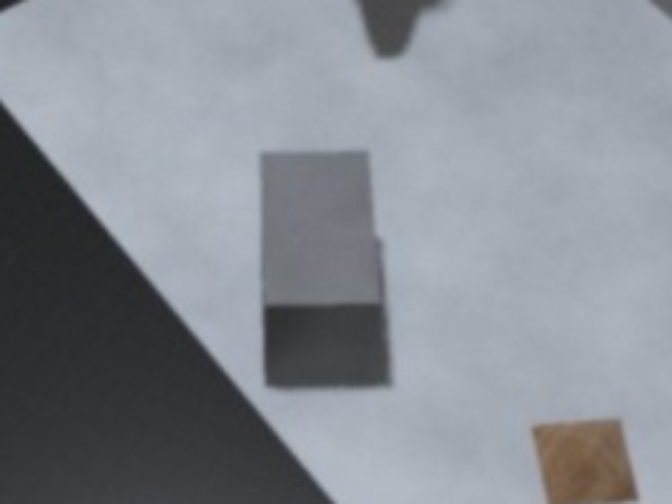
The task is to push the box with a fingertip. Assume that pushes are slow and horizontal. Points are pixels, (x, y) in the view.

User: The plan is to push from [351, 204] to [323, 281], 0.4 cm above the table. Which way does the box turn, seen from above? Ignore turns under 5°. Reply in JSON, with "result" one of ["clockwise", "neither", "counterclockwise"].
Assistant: {"result": "neither"}
